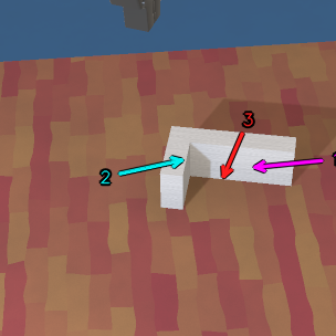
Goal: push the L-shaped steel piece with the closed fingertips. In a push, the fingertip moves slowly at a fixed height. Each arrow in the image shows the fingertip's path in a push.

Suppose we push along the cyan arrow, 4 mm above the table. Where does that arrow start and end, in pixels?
From [120, 173] to [181, 160]

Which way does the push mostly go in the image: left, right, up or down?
right

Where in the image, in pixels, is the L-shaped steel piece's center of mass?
[215, 161]

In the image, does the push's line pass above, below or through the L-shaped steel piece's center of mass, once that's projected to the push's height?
Above it

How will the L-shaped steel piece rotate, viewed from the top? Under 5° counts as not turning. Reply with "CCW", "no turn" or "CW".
CW
